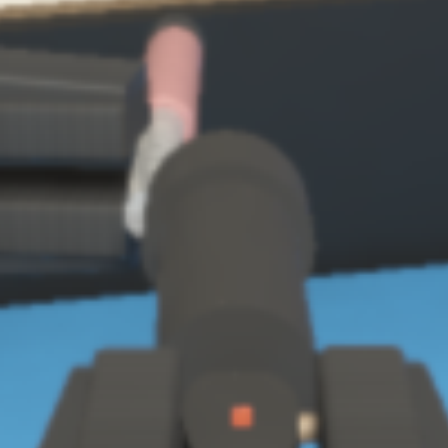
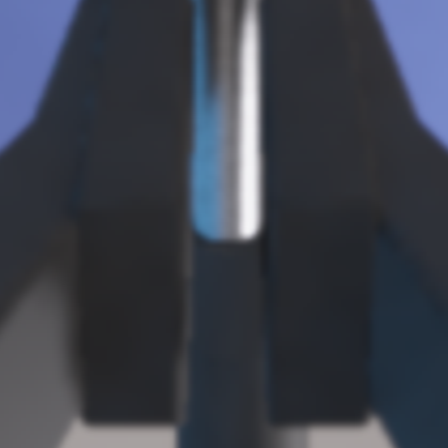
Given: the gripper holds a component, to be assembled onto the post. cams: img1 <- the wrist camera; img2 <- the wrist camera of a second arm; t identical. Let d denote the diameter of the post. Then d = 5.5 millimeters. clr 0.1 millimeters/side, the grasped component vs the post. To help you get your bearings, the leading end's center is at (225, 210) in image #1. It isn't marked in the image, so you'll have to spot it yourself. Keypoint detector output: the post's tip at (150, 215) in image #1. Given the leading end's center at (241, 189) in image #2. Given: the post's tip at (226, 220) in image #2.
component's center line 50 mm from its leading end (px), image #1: (237, 387)
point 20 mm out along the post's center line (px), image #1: (140, 276)
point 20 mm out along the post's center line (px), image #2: (226, 388)
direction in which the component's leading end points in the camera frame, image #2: [-0.01, -0.83, -0.55]
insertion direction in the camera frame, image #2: [0.00, -0.85, -0.53]
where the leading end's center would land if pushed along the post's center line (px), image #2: (241, 164)
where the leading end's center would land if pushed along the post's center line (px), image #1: (225, 201)
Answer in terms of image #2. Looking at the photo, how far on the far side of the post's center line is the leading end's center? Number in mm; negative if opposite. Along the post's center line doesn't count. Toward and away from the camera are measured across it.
8.2
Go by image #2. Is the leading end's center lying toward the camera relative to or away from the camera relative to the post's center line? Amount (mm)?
away, 8.2 mm
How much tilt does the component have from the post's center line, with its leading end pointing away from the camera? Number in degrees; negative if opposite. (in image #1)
1
